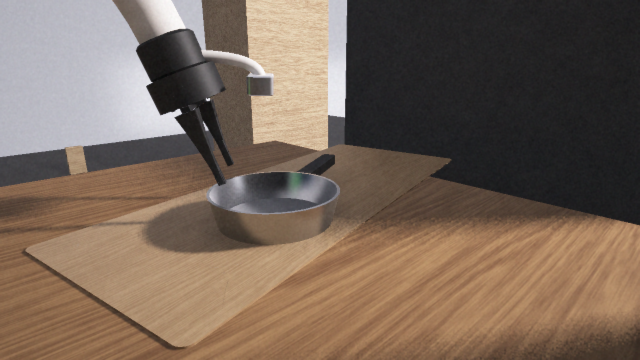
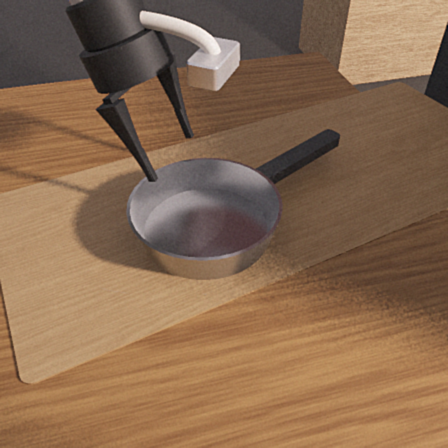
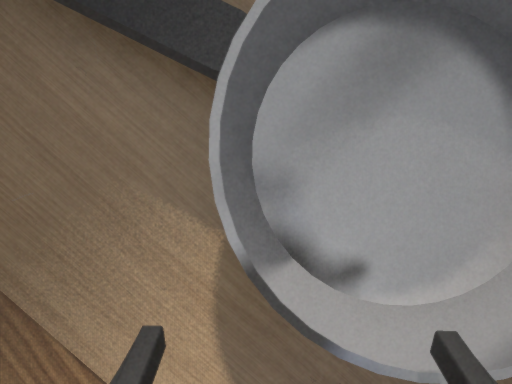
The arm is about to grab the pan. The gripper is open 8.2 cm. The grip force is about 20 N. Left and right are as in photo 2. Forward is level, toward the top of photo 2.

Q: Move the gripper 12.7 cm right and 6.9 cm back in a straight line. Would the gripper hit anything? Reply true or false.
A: false
